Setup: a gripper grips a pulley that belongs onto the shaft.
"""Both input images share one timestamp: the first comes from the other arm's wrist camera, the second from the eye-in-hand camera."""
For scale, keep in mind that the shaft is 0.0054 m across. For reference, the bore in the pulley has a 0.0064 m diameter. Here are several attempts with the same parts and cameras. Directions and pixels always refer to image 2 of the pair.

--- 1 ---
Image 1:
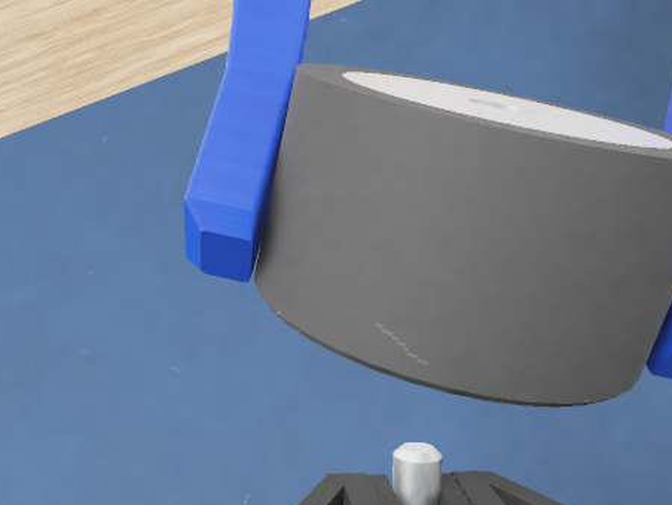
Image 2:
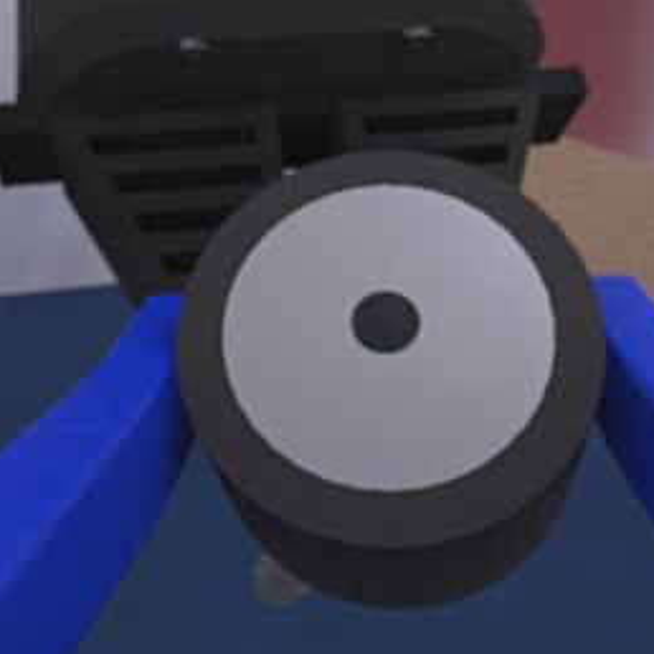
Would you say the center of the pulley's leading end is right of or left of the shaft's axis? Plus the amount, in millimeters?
Left, 1 mm

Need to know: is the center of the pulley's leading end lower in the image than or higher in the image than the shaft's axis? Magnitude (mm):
Higher, 5 mm

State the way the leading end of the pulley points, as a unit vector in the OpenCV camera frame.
[0.10, 0.64, 0.76]

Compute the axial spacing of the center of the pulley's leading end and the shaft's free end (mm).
16 mm

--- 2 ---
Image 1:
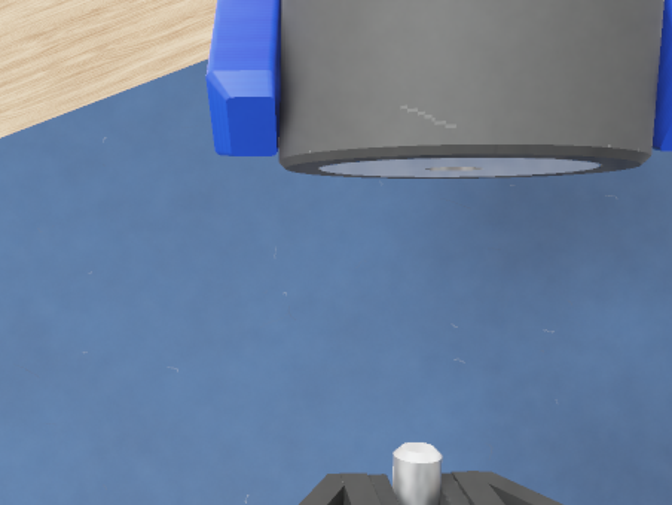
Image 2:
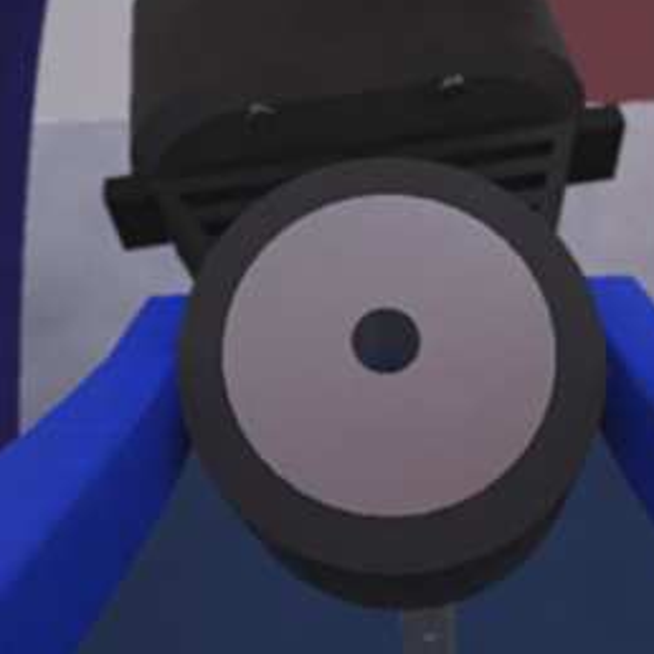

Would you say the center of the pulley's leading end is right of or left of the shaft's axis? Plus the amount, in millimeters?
Left, 3 mm

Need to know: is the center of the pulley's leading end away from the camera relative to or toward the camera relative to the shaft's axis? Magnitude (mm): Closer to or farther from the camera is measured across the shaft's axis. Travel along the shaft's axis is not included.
Toward, 6 mm

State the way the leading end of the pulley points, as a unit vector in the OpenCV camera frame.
[0.11, 0.57, 0.81]

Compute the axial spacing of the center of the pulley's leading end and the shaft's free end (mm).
31 mm

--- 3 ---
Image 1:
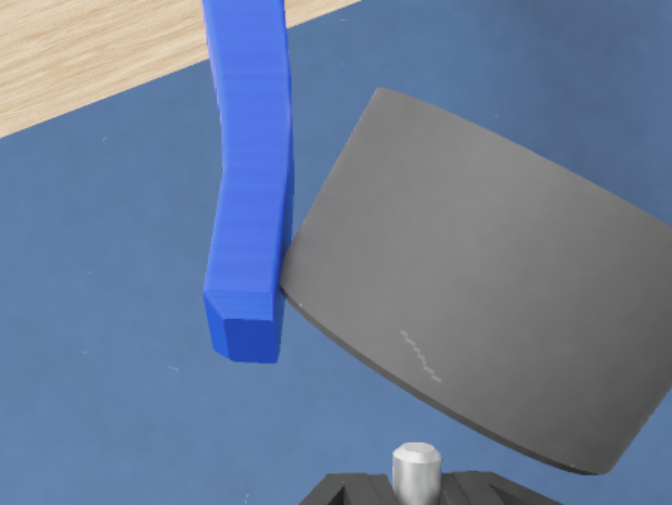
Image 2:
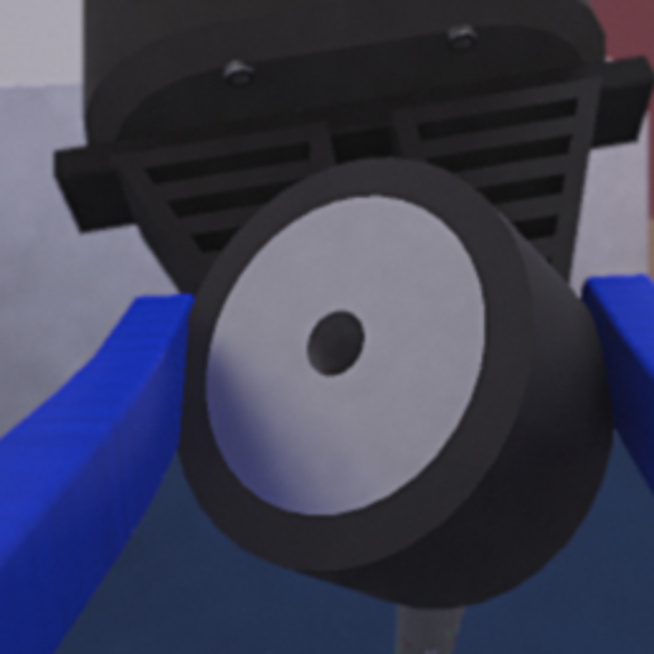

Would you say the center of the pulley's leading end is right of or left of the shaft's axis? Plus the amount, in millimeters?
Left, 2 mm

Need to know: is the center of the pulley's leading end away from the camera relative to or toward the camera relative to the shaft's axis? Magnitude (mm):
Away, 4 mm

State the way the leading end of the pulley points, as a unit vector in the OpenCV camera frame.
[0.54, 0.51, 0.67]

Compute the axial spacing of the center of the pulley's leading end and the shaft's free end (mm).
10 mm

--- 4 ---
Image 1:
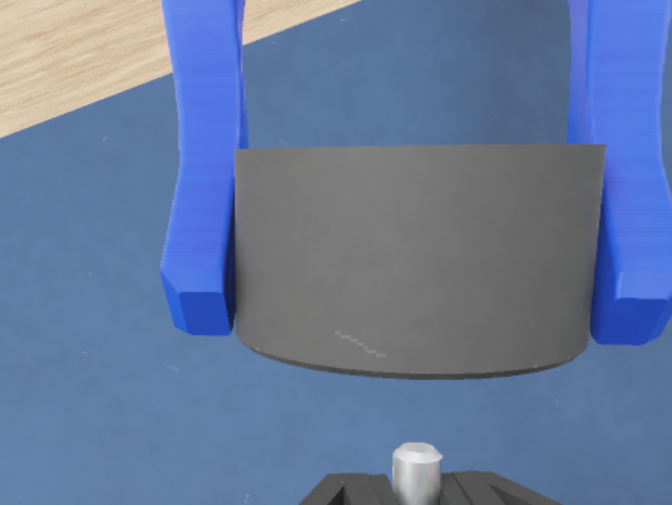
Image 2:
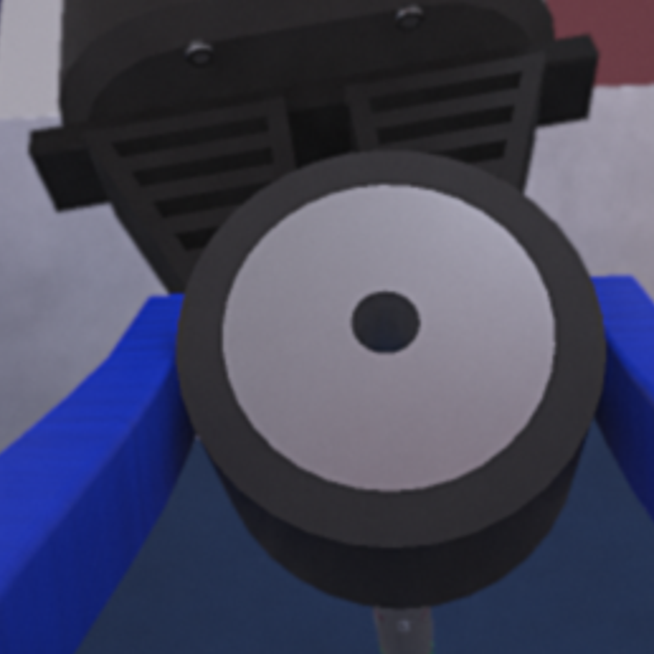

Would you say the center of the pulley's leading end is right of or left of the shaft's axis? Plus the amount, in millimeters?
Right, 2 mm

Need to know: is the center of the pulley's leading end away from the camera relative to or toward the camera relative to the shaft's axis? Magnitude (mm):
Toward, 5 mm

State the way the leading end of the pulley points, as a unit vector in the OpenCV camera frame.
[0.10, 0.64, 0.76]

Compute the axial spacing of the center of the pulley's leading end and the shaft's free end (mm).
12 mm
